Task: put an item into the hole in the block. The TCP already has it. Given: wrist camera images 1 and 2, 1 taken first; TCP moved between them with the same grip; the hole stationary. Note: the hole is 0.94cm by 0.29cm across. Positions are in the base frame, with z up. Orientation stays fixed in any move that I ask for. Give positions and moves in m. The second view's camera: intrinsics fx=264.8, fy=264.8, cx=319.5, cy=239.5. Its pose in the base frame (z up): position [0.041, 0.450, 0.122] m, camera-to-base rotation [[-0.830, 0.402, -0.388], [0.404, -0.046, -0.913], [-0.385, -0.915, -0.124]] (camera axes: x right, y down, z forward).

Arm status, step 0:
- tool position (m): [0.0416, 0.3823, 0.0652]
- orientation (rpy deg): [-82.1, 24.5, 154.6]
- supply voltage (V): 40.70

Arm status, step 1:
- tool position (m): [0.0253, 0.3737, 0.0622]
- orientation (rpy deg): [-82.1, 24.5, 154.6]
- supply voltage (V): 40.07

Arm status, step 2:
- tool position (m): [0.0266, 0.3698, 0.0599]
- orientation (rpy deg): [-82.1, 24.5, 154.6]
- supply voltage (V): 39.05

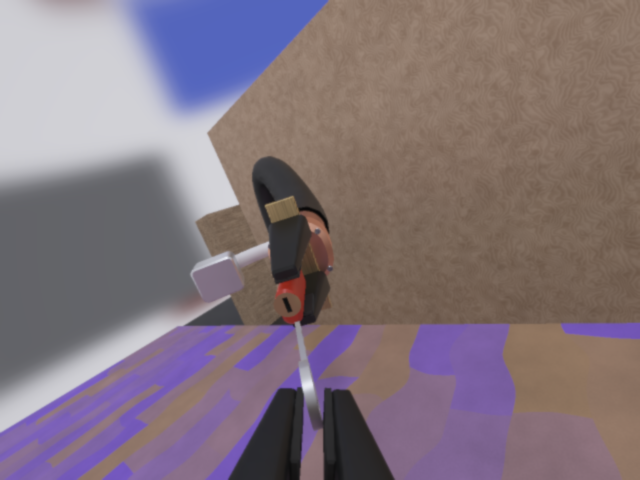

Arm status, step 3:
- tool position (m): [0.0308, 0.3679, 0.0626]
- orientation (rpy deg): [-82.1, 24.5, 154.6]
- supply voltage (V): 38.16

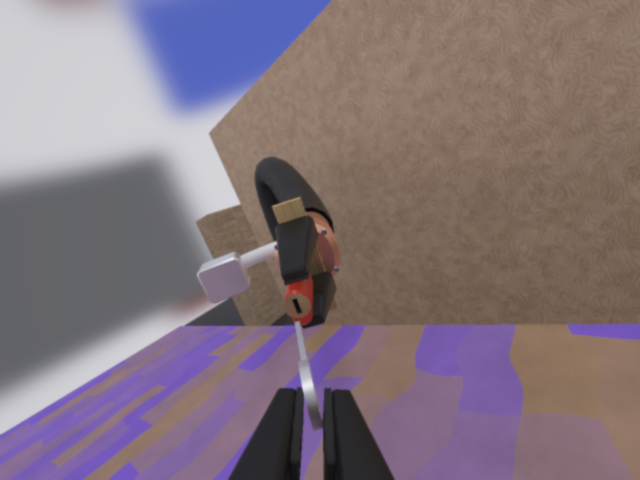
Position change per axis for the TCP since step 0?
[-0.0108, -0.0144, -0.0026]
